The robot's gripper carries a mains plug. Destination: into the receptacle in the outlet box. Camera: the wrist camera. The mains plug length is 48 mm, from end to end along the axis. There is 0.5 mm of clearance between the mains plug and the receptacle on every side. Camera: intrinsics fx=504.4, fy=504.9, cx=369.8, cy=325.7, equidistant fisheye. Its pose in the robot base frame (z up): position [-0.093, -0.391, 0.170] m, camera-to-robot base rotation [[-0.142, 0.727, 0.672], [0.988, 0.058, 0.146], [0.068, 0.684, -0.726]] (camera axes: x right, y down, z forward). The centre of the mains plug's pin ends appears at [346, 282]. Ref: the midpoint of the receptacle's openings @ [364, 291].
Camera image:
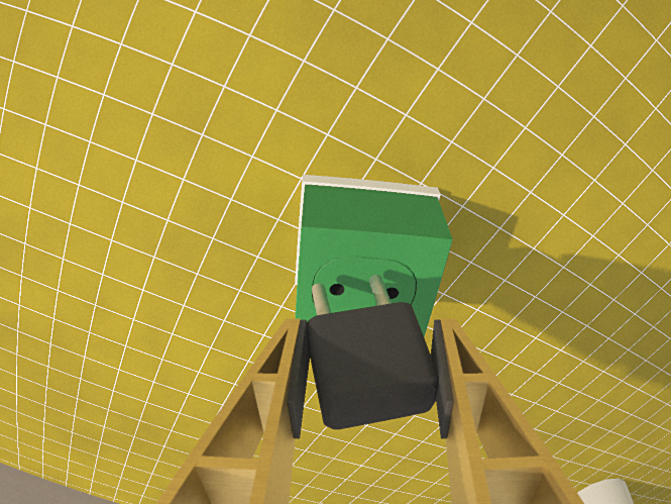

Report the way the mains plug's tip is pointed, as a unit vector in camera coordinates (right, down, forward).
[-0.23, -0.75, 0.62]
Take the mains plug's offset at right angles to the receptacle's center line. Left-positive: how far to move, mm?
-5.6 mm
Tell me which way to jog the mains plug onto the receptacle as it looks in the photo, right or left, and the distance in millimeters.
Right, 5.6 millimeters
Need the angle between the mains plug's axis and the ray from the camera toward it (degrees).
46 degrees
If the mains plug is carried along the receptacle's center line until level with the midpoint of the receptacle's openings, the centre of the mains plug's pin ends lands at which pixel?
[346, 271]
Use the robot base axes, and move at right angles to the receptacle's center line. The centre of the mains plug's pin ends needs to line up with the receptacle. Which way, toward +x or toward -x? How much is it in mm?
+x, 7.9 mm
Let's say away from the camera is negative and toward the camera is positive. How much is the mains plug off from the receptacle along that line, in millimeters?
+9.0 mm
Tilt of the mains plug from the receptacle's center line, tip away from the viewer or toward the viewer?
toward
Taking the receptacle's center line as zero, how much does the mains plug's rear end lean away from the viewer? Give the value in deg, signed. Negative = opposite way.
7
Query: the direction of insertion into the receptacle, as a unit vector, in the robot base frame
[0.00, 0.00, -1.00]
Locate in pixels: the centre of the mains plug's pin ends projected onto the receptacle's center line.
[365, 302]
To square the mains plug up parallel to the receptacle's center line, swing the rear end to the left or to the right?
left
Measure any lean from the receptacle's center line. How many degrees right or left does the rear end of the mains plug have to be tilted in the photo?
9° left.
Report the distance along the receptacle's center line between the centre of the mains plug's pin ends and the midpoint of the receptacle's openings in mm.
5.9 mm
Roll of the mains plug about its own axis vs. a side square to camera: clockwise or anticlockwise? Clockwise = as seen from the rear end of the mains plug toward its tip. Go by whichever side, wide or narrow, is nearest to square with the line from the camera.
clockwise
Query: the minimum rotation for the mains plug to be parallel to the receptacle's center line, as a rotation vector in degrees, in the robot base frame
[10, -6, 0]
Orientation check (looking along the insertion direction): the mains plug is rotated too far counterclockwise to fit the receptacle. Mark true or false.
True
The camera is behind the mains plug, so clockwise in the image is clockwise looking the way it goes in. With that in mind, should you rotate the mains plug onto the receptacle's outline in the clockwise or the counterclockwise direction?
Rotate it in the clockwise direction.
